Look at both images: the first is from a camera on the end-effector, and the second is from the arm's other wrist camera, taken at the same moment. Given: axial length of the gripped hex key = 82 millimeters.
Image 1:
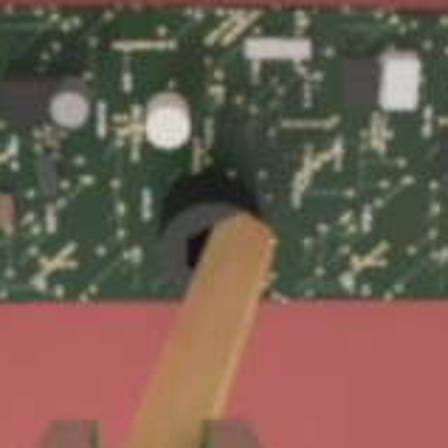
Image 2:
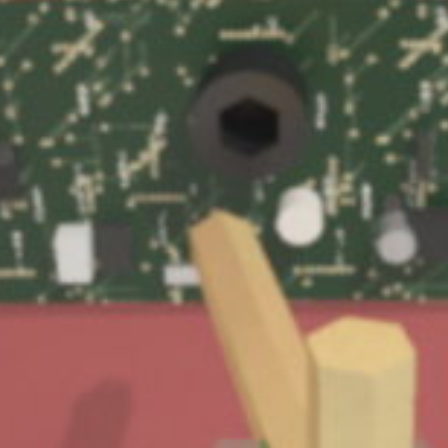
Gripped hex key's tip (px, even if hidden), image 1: [244, 240]
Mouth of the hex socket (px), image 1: [213, 252]
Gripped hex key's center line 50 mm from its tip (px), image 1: [173, 432]
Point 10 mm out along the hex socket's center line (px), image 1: [215, 282]
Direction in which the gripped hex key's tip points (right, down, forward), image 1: [0.18, -0.53, 0.83]
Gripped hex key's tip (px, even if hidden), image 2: [219, 239]
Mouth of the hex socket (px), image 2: [248, 127]
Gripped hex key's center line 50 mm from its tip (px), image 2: [295, 429]
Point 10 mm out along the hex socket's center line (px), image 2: [245, 153]
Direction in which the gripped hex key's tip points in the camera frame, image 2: [-0.28, -0.51, 0.81]
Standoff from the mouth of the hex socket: 16.4 mm
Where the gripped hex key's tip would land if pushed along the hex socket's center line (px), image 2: [226, 192]
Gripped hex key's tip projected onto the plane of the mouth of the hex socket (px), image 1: [237, 193]
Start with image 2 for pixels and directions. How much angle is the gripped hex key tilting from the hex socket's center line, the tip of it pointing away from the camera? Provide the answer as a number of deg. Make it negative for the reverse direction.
3
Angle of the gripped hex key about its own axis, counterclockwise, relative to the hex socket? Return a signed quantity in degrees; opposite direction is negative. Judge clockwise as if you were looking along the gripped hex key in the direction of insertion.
0
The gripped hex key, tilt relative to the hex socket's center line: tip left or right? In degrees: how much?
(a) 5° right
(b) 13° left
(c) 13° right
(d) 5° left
b
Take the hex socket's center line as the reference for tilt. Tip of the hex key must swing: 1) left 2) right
2
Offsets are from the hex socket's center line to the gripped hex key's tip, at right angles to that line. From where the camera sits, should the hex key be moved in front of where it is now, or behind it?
in front
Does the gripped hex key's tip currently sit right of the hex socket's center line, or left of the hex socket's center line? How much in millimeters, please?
Left, 2.1 mm
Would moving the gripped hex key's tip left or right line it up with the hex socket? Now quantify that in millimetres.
Right, 2.1 mm
